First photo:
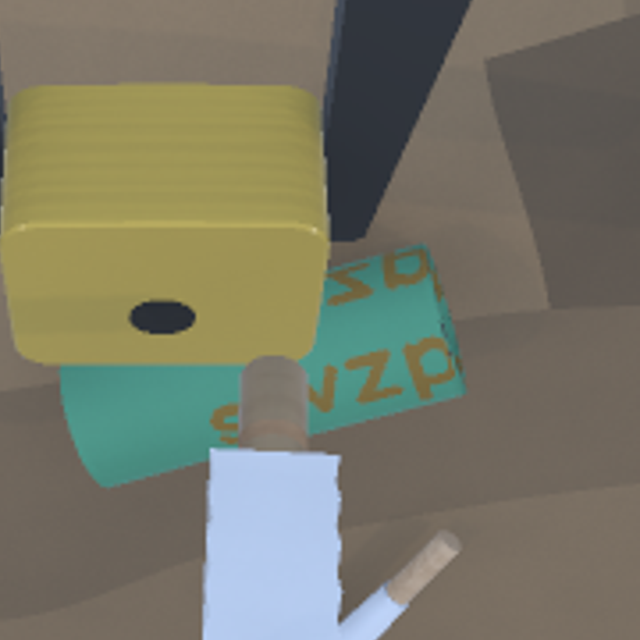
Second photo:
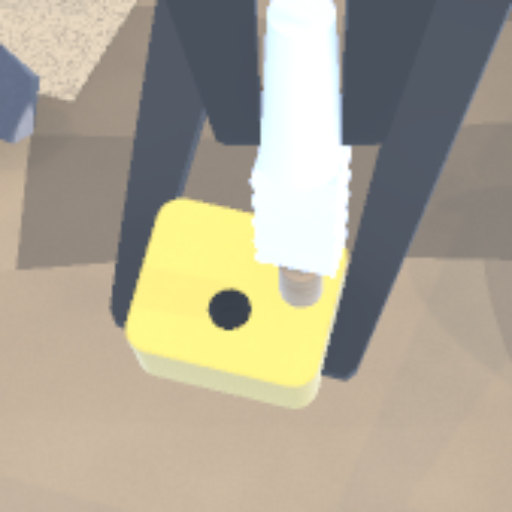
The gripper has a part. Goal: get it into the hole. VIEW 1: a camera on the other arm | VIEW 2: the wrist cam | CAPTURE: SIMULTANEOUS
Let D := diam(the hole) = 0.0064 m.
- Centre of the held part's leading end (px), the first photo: [273, 376]
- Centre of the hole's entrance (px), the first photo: [162, 317]
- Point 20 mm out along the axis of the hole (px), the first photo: [162, 507]
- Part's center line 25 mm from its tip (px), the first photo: [270, 603]
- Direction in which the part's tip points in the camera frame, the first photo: [0.05, -0.86, 0.51]
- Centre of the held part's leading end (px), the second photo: [301, 289]
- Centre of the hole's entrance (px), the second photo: [229, 309]
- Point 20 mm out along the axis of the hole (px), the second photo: [221, 268]
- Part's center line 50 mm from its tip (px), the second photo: [301, 69]
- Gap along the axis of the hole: 8 mm
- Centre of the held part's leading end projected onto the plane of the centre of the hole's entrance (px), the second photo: [301, 305]
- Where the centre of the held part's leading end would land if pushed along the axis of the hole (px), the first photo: [271, 300]
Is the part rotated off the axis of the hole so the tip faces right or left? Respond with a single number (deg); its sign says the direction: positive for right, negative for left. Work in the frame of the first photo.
2
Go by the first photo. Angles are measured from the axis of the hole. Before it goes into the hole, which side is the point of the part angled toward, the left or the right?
It's angled toward the right.
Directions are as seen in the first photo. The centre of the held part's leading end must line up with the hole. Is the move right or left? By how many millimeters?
Left, 10 mm
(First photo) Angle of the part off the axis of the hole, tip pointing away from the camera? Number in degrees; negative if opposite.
13
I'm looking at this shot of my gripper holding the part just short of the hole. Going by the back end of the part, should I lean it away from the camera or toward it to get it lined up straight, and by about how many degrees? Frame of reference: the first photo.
Away from the camera, 13°
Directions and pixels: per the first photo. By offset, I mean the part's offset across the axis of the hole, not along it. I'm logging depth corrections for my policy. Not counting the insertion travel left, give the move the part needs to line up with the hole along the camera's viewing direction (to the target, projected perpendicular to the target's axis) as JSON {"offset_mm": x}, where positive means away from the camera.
{"offset_mm": 3}
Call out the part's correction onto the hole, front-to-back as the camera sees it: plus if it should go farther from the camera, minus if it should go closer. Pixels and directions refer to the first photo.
+3 mm
